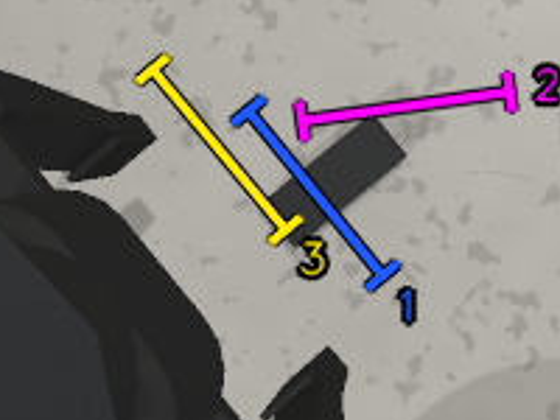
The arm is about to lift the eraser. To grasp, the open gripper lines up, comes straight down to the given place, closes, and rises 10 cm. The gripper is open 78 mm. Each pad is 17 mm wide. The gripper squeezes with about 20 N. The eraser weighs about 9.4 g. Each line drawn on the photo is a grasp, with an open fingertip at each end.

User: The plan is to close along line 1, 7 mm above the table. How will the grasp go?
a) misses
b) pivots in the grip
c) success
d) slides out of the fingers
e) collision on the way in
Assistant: c
